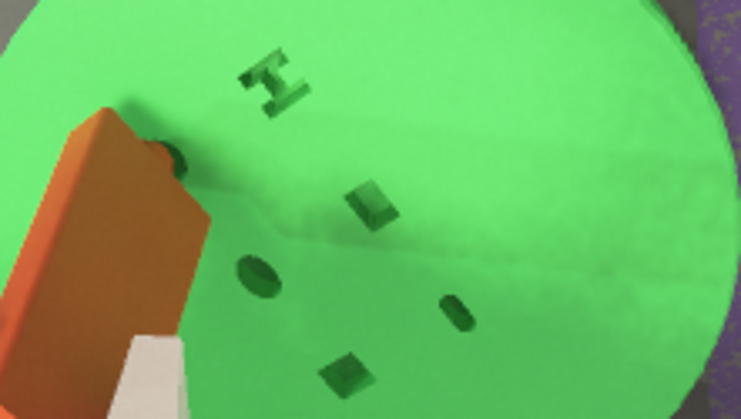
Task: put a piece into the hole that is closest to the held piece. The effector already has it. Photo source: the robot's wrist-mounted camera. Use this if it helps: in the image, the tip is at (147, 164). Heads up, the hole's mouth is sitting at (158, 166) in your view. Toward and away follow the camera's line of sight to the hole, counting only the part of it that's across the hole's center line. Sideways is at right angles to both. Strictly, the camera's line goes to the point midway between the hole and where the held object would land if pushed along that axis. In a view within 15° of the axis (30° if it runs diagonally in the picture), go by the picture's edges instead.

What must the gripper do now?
Tilt the piece's rear end 3° away from the camera, pivoting on its tip. Move the piece 1.5 mm right and 0.6 mm away from the camera. Then push it straight in.
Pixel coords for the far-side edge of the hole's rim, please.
(149, 188)
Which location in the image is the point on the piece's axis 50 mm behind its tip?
(70, 374)
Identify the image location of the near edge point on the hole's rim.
(169, 143)
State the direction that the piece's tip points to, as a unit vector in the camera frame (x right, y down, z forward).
[-0.02, -0.56, 0.83]
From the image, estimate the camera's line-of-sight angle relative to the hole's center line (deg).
29°
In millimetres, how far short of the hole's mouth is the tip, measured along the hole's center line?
2.1 mm
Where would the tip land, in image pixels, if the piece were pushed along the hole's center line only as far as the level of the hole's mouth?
(150, 157)
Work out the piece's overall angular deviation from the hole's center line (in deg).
4°
